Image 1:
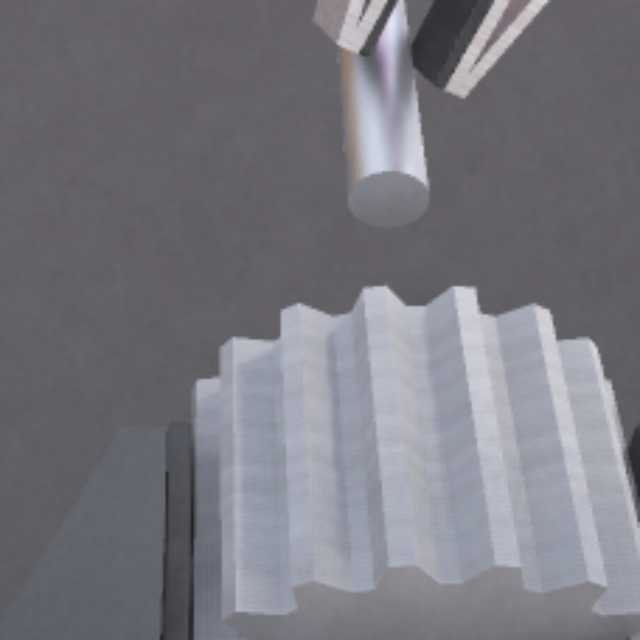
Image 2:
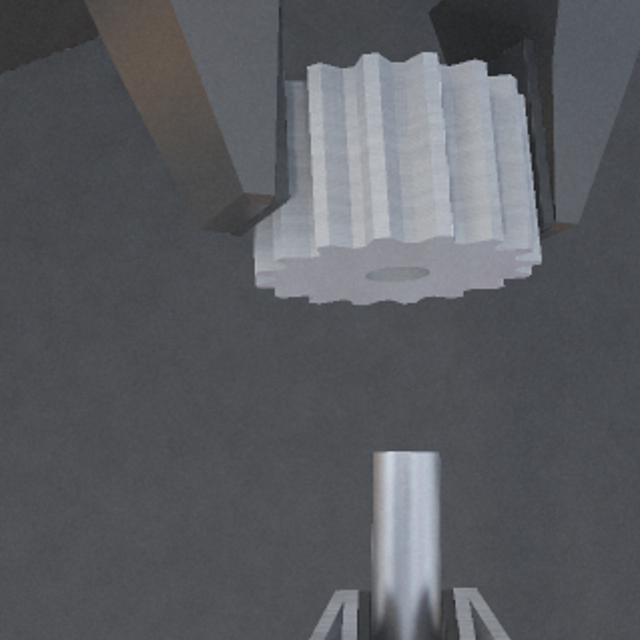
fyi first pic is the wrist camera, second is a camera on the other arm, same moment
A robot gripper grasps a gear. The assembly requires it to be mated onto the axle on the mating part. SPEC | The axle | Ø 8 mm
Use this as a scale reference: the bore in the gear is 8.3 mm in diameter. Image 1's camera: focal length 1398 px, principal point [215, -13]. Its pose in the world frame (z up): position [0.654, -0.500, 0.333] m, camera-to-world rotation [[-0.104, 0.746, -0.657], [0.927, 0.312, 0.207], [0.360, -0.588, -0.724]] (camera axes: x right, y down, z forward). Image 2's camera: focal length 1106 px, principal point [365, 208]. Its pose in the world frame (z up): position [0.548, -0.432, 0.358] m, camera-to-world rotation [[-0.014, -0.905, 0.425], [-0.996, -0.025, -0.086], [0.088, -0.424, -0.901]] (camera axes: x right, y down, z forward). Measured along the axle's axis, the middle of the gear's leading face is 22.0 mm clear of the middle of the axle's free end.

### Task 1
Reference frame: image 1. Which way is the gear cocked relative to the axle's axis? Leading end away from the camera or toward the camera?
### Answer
Toward

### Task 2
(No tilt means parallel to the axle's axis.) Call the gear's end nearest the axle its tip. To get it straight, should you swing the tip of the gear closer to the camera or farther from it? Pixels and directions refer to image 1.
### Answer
farther

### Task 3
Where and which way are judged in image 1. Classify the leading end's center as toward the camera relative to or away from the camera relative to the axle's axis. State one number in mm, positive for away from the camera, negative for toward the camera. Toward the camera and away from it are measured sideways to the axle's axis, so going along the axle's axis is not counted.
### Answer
+2.8

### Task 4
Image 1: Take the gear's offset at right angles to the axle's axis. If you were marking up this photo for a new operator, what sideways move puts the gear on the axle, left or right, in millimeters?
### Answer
Right, 0.9 mm

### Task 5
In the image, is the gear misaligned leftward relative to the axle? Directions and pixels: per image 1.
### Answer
Yes

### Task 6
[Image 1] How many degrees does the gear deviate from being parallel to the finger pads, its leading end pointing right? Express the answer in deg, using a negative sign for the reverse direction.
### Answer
0

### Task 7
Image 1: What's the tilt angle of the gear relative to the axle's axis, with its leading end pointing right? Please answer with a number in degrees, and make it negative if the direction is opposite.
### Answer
-1
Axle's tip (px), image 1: [388, 200]
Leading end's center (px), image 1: [398, 408]
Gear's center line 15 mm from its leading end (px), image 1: [417, 578]
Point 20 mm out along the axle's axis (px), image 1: [404, 368]
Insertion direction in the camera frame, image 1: [0.03, -0.61, 0.79]
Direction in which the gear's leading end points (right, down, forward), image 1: [0.00, -0.67, 0.74]
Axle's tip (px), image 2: [406, 452]
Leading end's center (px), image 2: [397, 274]
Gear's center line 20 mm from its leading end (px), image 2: [387, 126]
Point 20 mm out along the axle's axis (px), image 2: [405, 286]
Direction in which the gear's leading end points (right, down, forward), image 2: [0.06, 0.96, -0.29]
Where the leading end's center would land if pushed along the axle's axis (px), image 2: [398, 452]
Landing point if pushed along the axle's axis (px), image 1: [381, 220]

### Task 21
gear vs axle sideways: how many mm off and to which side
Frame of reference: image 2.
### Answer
1.0 mm, left
